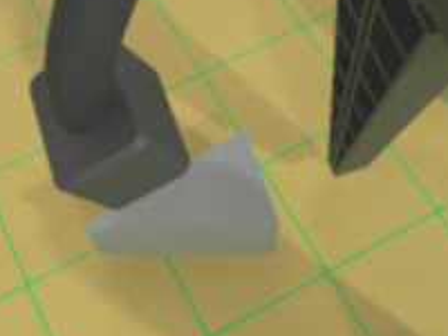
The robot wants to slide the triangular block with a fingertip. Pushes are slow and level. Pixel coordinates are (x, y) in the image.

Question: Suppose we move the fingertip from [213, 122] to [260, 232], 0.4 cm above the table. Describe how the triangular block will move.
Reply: It slides, and turns clockwise by about 65° (seen from above).
